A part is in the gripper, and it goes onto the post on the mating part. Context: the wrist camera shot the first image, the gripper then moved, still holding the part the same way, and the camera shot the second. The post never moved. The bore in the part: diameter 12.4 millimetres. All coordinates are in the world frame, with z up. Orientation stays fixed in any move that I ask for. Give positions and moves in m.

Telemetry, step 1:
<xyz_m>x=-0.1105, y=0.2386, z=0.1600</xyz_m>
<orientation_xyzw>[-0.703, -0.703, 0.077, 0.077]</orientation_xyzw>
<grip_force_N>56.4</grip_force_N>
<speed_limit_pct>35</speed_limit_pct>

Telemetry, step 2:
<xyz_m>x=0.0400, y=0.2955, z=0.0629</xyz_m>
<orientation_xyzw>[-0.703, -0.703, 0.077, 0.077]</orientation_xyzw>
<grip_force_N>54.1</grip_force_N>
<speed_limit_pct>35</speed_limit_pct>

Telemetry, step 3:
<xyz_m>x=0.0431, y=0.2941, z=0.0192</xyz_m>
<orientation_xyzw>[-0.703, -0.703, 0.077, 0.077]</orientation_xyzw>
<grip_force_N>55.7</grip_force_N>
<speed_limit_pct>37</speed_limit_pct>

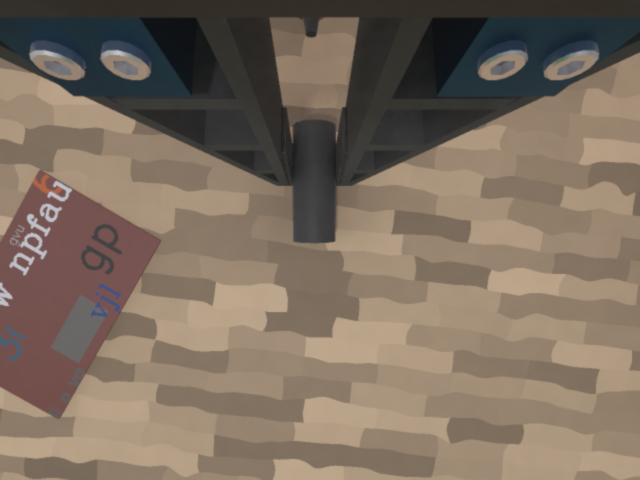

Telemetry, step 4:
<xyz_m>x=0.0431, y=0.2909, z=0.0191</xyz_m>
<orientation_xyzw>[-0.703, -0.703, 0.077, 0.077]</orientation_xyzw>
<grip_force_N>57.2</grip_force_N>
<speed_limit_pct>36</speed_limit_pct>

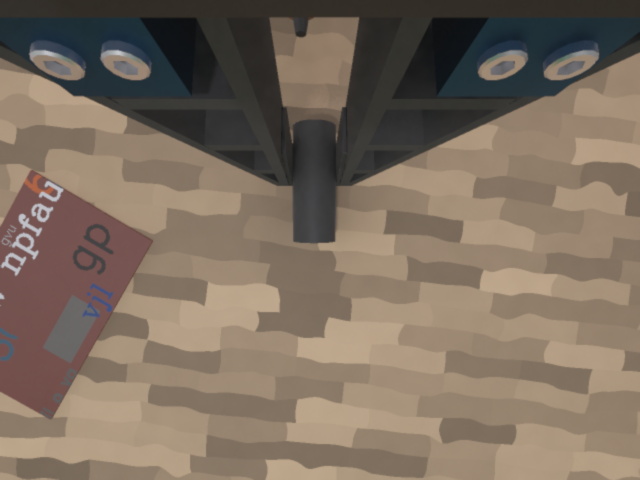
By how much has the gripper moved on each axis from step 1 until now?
x=0.1536, y=0.0523, z=-0.1409
